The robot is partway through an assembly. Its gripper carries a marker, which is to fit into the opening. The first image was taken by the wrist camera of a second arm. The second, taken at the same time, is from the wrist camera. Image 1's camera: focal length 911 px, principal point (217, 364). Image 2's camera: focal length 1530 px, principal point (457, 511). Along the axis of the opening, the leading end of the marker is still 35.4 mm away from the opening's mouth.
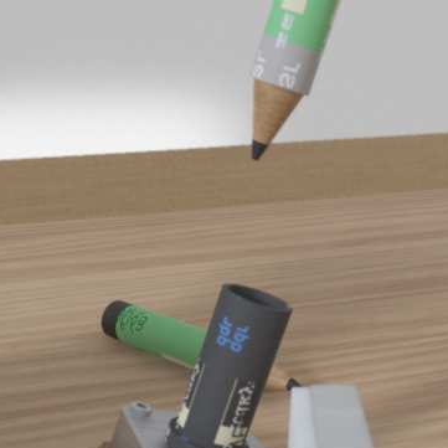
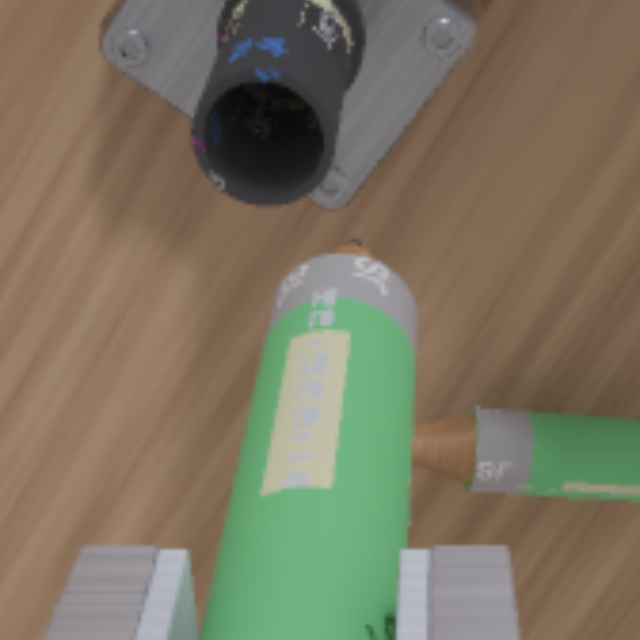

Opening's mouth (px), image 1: (257, 297)
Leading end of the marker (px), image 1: (255, 159)
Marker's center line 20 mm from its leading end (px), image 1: (278, 89)
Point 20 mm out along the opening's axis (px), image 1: (281, 230)
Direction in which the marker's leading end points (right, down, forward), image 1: [-0.31, 0.91, 0.29]
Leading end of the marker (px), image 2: (354, 245)
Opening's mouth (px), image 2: (263, 139)
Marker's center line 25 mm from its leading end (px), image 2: (342, 336)
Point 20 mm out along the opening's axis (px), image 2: (248, 194)
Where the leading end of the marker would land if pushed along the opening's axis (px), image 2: (367, 142)
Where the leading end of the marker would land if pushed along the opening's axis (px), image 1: (215, 277)
